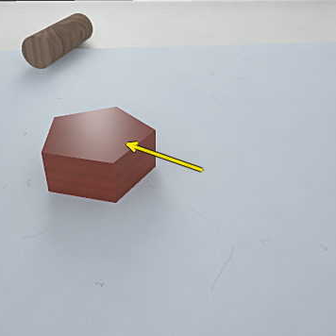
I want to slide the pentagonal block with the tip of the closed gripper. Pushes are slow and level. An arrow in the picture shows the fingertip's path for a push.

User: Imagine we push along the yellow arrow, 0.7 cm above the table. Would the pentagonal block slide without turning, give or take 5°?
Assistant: No.
